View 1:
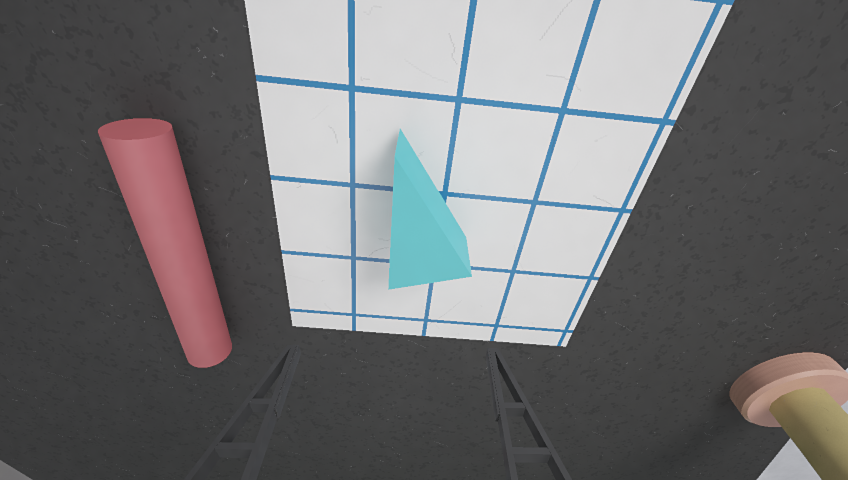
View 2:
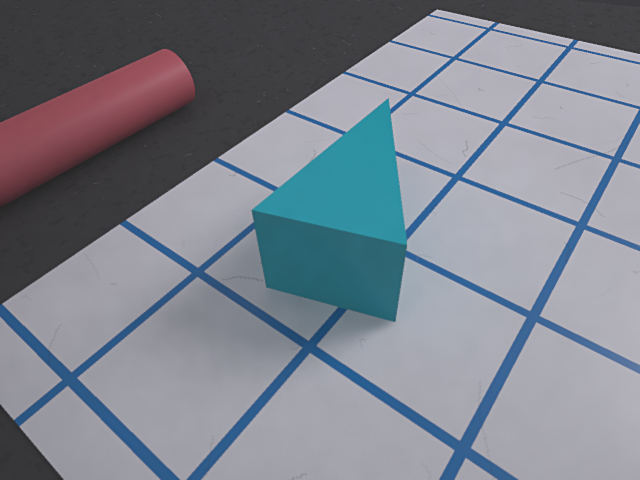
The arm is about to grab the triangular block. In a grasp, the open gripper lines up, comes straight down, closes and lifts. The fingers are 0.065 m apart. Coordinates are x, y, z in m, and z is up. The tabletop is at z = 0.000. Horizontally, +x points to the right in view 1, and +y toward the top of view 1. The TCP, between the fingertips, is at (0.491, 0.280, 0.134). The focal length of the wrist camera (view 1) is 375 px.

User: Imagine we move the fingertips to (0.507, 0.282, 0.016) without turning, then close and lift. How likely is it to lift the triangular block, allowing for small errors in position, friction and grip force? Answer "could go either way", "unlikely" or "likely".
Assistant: likely

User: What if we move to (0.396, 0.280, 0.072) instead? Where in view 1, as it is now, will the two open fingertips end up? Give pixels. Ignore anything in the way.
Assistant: (141, 243) and (274, 246)

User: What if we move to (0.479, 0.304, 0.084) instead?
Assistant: (294, 216) and (448, 218)

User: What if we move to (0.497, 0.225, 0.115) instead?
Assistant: (346, 392) and (483, 394)

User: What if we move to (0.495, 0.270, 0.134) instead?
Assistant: (317, 367) and (495, 370)

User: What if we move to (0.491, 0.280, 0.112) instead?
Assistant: (315, 304) and (479, 307)

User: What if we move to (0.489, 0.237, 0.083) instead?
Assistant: (338, 324) and (462, 326)

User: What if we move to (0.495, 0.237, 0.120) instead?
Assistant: (334, 387) and (480, 390)

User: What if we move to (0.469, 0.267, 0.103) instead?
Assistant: (274, 311) and (422, 313)
